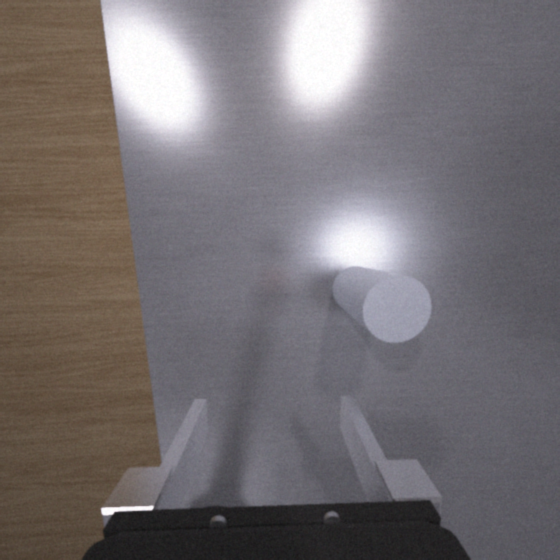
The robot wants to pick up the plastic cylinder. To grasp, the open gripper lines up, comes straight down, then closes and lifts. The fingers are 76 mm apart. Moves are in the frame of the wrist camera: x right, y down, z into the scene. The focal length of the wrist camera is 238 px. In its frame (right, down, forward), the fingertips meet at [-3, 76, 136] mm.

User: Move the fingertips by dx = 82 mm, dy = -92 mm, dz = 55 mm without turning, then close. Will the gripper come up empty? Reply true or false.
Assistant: true

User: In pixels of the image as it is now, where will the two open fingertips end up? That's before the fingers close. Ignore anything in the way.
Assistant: [331, 260] and [425, 259]

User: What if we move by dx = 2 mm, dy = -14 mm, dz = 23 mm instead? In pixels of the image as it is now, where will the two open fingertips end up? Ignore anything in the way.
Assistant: [221, 373] and [335, 371]

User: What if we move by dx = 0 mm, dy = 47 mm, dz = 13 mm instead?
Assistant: [213, 479] and [335, 475]

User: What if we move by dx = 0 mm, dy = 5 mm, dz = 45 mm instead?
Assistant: [225, 388] and [325, 386]

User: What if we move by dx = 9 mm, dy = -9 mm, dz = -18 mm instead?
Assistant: [215, 417] and [368, 413]

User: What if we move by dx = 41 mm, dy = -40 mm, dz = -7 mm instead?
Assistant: [278, 346] and [417, 344]

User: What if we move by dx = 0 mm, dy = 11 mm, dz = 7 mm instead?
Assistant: [210, 426] and [337, 423]

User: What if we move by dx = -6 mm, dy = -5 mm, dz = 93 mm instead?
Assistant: [231, 354] and [310, 352]

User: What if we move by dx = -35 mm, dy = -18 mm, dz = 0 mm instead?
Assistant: [145, 382] and [279, 379]
